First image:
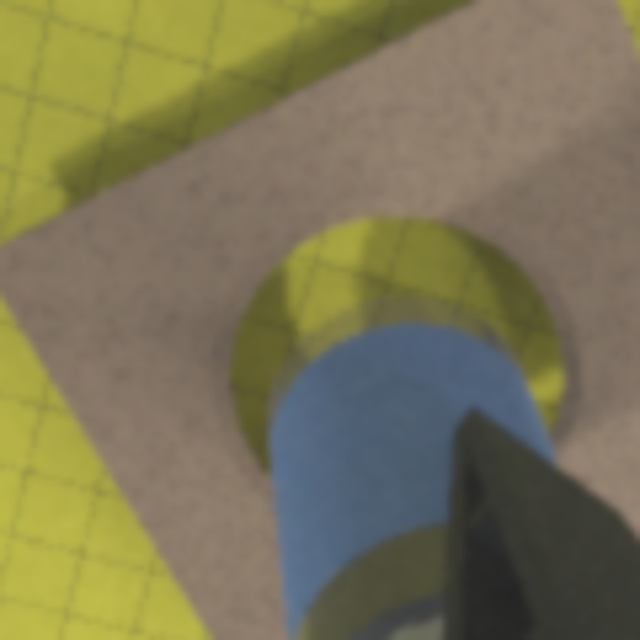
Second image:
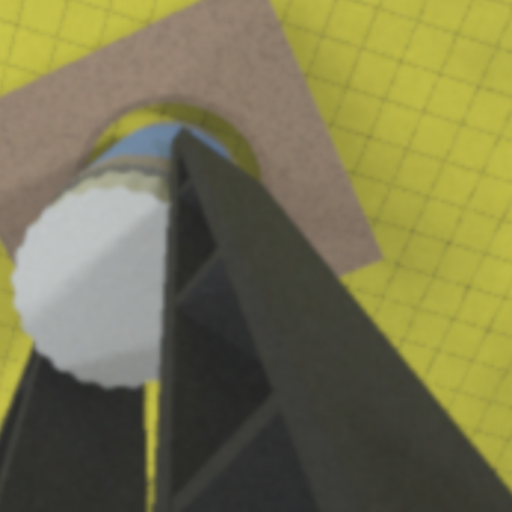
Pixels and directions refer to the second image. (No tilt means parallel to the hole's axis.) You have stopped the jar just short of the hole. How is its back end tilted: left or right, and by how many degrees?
Left, 5°
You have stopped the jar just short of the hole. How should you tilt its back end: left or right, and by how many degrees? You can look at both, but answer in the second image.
Right, 5°
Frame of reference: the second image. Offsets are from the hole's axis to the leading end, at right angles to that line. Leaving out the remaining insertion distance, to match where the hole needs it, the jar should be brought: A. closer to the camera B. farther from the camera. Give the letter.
B
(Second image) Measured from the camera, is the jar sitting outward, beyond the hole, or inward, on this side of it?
Inward
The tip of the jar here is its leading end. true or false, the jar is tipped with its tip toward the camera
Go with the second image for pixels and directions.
false
